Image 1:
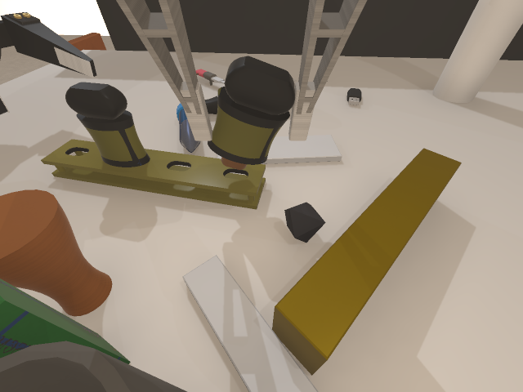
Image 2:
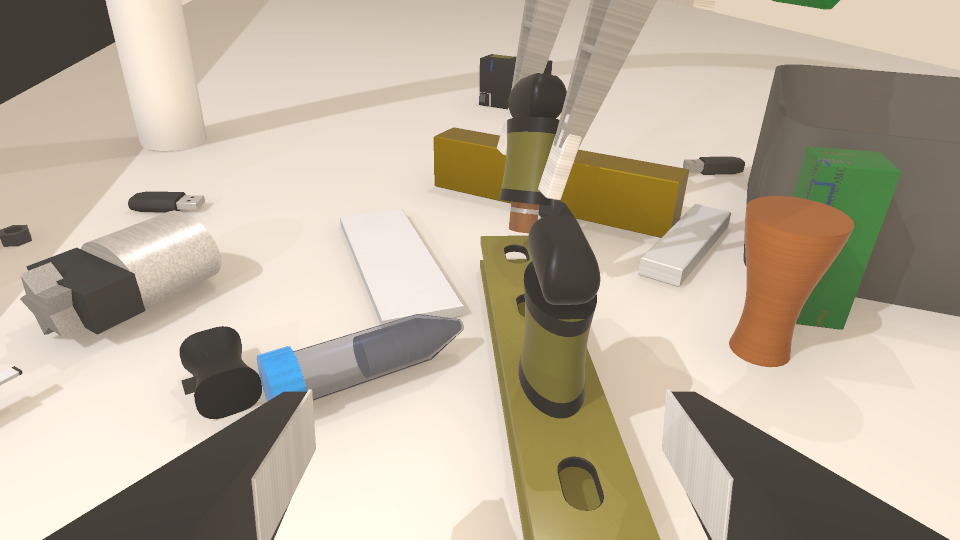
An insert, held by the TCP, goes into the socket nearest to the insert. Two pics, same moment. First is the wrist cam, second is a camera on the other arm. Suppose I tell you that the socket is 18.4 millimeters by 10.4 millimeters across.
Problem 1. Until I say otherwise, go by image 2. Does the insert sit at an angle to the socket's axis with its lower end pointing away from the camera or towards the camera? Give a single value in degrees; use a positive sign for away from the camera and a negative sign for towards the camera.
-22

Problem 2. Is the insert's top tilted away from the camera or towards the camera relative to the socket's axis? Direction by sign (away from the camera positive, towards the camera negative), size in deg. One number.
22

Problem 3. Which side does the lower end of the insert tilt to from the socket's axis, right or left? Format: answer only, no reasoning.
Left

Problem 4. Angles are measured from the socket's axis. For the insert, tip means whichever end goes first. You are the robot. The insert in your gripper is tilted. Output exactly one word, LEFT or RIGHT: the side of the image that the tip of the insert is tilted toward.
LEFT

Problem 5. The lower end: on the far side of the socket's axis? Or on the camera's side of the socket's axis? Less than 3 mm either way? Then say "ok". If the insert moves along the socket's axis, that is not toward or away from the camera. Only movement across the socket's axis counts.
ok

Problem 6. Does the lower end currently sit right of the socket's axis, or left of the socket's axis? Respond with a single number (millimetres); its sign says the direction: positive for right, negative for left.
2.0

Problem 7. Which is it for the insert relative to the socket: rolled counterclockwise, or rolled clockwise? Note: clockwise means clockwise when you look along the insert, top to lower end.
Counterclockwise
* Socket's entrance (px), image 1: (235, 173)
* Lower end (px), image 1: (233, 163)
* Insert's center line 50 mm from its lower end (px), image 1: (255, 103)
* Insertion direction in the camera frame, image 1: [0.00, 0.70, 0.71]
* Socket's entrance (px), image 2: (516, 253)
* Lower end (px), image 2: (522, 231)
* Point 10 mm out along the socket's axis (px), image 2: (517, 234)
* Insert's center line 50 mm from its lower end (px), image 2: (534, 121)
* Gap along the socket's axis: 11.6 mm
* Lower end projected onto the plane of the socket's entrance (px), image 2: (520, 253)
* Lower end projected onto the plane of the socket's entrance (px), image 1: (235, 175)

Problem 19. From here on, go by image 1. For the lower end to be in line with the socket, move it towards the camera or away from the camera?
Away

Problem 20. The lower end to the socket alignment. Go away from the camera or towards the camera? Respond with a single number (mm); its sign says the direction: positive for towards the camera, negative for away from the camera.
-1.9
